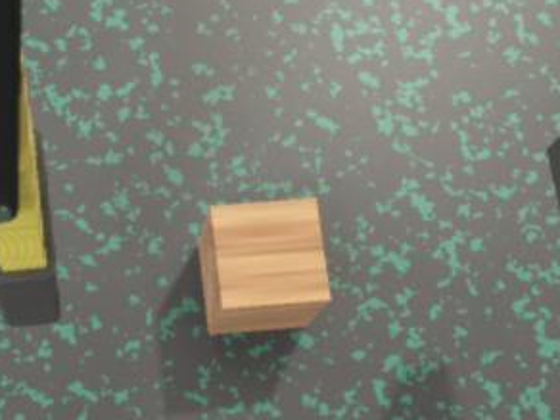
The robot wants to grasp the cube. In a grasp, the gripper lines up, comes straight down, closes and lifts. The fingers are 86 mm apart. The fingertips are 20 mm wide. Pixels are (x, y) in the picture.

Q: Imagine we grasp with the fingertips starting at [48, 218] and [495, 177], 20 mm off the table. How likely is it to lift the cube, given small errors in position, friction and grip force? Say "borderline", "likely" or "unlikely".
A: borderline
